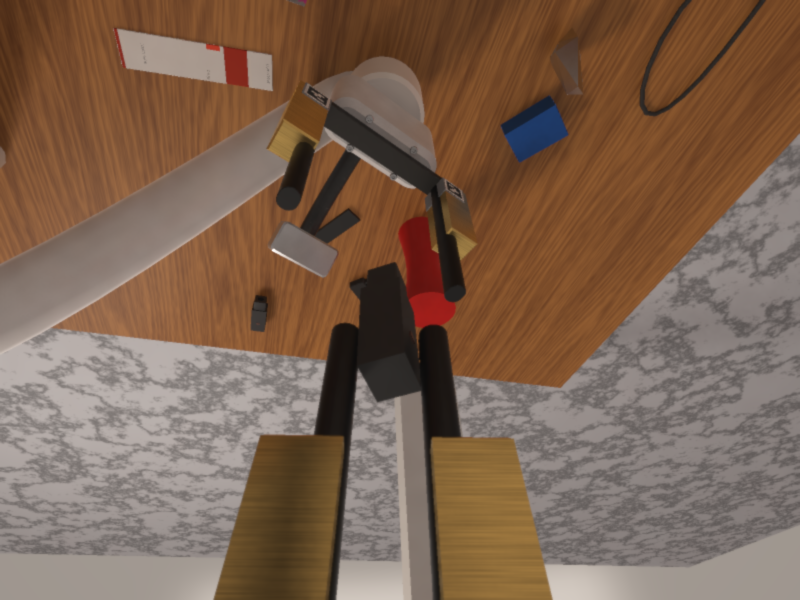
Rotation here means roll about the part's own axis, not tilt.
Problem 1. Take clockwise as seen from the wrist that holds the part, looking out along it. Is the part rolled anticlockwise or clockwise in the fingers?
Anticlockwise
